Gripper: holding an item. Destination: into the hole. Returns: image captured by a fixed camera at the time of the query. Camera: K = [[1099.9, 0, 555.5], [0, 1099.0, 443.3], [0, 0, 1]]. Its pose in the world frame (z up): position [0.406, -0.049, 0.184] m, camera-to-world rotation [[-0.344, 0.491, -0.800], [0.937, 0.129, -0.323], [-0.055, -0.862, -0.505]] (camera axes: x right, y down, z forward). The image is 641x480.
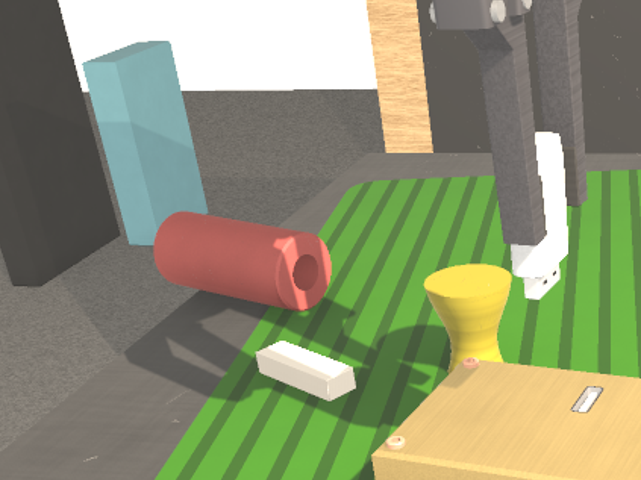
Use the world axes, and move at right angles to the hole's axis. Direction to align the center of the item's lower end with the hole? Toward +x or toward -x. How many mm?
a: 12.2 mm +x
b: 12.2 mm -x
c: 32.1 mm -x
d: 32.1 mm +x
b
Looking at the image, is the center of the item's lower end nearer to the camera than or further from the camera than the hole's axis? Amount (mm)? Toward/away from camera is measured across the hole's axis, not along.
8.7 mm nearer
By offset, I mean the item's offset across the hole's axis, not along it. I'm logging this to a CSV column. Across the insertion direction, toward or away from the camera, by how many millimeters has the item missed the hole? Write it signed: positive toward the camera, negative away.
8.7
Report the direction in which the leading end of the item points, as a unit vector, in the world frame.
[0.00, 0.00, -1.00]
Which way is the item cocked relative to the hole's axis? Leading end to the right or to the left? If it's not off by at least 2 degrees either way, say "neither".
neither
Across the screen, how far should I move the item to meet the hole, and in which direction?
11.4 mm to the right
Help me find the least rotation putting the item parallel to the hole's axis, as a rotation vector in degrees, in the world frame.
[0, 0, 0]
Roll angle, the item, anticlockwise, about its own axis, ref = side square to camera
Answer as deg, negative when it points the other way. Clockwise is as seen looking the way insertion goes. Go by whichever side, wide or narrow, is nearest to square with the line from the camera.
-24
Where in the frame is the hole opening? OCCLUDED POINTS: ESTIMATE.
[587, 399]
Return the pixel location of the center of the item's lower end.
[542, 288]
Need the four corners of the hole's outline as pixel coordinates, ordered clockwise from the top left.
[588, 386], [603, 388], [586, 412], [571, 410]
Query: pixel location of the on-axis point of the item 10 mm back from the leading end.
[540, 255]
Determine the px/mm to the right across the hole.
3.2
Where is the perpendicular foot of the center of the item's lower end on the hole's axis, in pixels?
[581, 275]
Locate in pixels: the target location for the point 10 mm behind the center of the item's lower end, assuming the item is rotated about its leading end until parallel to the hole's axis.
[540, 255]
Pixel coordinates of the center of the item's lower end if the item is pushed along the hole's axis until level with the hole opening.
[551, 414]
